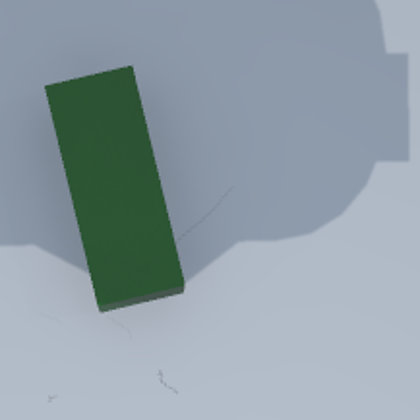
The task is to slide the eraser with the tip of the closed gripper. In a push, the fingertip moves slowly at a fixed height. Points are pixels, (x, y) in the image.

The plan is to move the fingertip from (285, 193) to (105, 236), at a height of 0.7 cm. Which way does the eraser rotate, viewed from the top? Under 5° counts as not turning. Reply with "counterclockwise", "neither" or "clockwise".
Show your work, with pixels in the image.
In the image, it goes mostly left.
The center of mass is at (115, 192).
The push's line passes below the center of mass.
Pushing left, below the center of mass, turns it clockwise.
Answer: clockwise
